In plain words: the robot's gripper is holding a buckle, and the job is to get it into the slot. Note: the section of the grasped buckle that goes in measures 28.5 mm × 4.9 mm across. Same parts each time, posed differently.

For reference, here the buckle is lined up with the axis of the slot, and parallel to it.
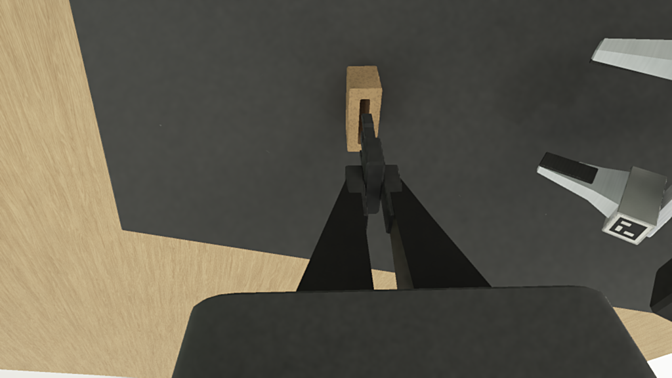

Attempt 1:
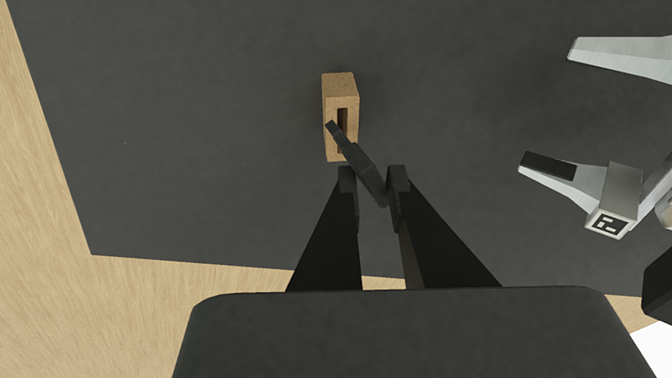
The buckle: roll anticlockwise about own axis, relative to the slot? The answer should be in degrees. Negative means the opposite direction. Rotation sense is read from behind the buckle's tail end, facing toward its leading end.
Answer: 26

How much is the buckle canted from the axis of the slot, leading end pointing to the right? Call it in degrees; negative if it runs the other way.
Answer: -19
